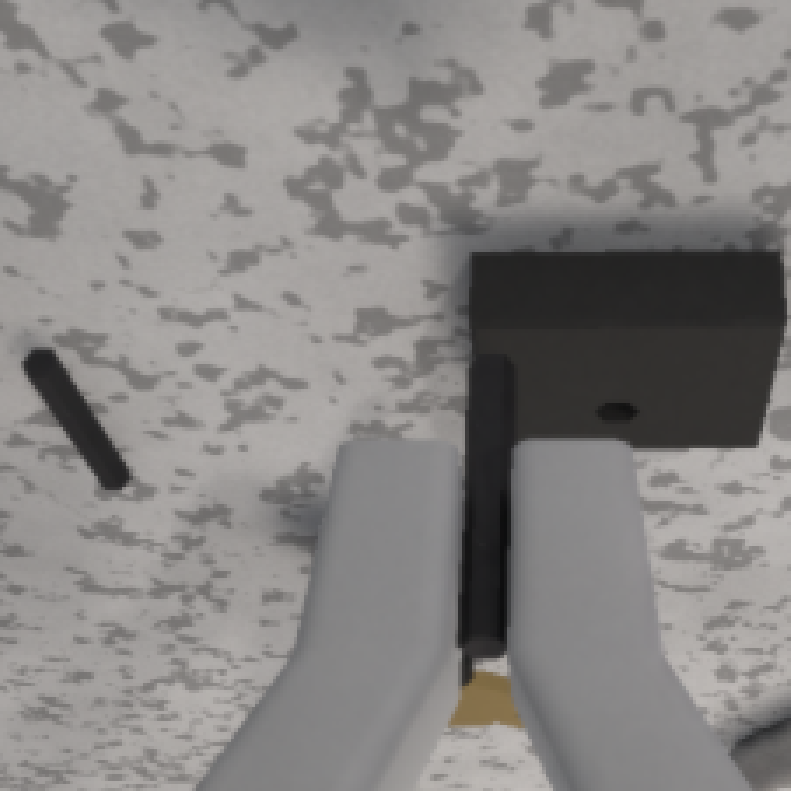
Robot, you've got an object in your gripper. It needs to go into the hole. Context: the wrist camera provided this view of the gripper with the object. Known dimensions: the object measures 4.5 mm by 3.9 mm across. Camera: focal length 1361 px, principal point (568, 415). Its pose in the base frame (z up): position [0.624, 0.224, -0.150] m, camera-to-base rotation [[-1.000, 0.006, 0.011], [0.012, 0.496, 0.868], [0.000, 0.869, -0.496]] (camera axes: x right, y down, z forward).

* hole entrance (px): (617, 412)
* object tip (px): (492, 364)
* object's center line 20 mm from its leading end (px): (488, 543)
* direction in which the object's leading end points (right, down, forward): [-0.02, -0.77, 0.63]
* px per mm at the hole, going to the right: 8.7
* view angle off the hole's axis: 60°
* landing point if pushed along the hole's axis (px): (495, 275)
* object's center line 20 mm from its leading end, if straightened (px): (486, 562)
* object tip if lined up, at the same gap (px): (619, 492)

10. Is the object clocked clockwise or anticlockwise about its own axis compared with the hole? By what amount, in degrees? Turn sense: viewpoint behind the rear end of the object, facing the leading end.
Hard to tell from this view: somewhere between 12° clockwise and 22° anticlockwise. A closer look or another angle would help.

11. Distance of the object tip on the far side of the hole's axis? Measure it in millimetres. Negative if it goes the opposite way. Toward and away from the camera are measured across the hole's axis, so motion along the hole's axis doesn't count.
-27

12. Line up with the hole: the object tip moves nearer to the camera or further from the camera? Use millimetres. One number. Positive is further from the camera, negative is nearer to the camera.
+27

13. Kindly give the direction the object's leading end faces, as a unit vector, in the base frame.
[0.02, 0.16, -0.99]

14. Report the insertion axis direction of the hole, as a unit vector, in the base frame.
[0.00, 0.00, -1.00]

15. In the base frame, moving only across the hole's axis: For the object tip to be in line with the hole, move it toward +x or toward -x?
-x

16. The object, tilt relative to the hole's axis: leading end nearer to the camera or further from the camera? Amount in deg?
10° further

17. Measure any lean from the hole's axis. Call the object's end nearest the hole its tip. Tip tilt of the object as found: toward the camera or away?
As found, the tip is tilted 10° away from the camera.
